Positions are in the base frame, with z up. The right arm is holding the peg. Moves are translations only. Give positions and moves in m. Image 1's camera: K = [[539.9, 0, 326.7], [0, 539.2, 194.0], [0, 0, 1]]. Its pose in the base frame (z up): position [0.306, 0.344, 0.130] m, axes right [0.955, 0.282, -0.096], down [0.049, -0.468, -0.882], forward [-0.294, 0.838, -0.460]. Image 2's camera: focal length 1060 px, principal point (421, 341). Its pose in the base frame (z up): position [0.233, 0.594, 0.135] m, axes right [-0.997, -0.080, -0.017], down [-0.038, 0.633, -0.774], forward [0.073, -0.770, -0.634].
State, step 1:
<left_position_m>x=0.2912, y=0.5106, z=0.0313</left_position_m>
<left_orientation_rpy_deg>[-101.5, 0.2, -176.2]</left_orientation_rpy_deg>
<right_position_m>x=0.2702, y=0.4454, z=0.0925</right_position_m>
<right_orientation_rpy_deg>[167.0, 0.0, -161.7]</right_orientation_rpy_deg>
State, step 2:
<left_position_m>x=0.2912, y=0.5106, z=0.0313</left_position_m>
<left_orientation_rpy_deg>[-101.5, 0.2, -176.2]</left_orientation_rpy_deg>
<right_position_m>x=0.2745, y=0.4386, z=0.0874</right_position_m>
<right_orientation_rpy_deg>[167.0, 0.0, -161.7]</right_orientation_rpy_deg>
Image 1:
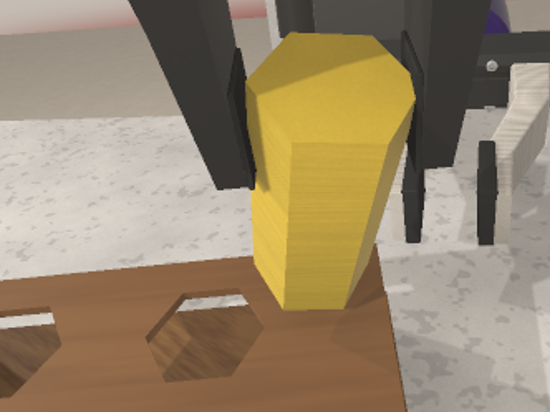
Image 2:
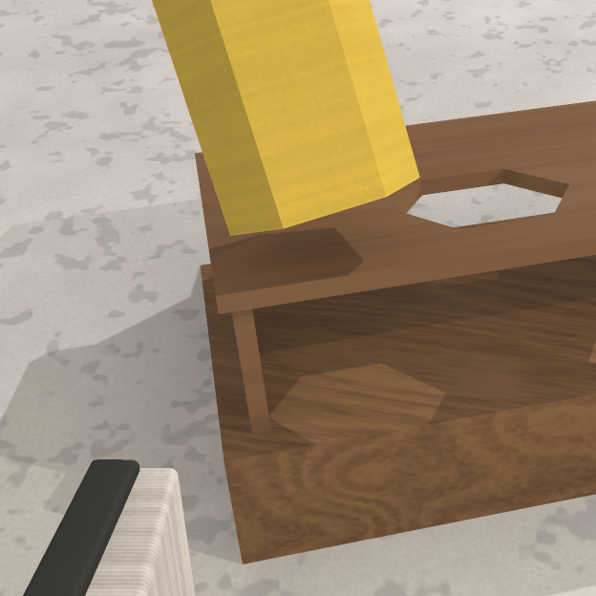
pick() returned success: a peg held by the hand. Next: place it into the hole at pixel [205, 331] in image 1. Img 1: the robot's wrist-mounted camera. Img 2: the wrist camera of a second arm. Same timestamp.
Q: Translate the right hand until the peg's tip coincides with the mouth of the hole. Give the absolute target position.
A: x=0.2508, y=0.4184, z=0.0775
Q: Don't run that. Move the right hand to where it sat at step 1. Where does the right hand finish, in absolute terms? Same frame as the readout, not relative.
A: x=0.2702, y=0.4454, z=0.0925
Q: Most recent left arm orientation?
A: [-101.5, 0.2, -176.2]
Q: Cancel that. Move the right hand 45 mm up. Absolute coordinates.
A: x=0.2745, y=0.4386, z=0.1324
